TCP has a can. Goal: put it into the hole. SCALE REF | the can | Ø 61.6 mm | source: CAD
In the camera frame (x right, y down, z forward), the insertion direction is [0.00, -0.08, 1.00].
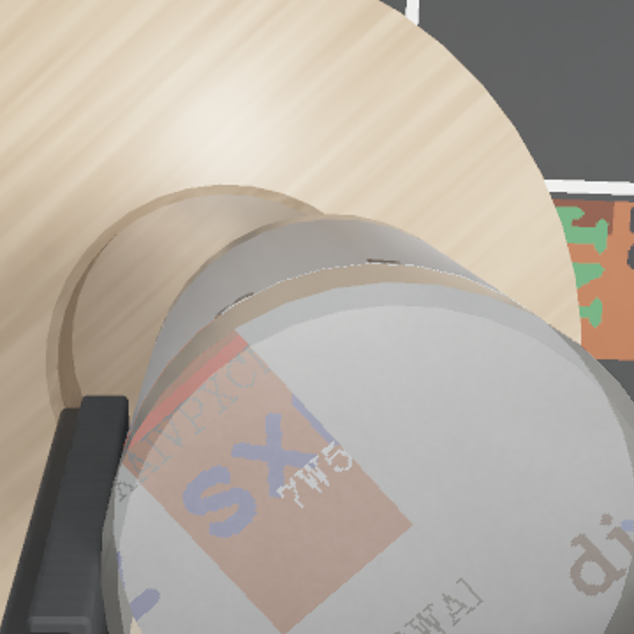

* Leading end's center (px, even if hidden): x=325, y=387
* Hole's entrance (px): x=226, y=365
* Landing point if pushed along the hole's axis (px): x=317, y=366
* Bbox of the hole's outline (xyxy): [56, 195, 395, 530]
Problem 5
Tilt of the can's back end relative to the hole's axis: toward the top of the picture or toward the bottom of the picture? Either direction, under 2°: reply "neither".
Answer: neither
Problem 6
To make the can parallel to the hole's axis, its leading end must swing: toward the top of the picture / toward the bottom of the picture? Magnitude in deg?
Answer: Down, 1°
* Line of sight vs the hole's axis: 13°
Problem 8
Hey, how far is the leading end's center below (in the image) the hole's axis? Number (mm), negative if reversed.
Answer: 0.2
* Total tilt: 1°
